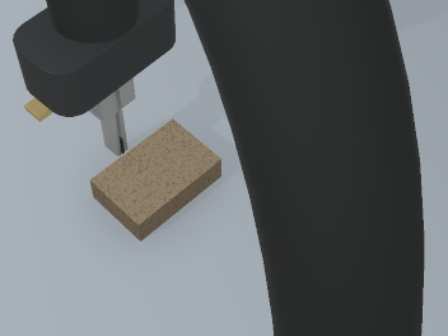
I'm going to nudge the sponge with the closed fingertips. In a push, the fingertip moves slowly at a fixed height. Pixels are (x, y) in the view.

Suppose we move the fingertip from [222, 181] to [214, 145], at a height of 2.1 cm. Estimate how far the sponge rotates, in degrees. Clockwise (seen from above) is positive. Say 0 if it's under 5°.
-22
